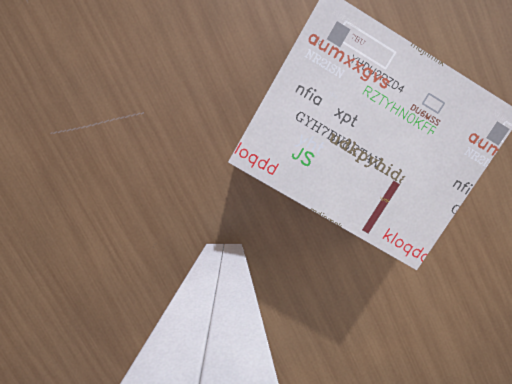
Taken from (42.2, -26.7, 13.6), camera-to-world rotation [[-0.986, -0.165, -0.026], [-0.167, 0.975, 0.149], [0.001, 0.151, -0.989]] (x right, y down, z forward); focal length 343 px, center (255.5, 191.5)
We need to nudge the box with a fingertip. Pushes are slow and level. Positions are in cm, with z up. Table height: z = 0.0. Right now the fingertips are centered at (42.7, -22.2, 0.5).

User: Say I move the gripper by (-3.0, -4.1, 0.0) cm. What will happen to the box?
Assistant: It slides along with almost no turn.
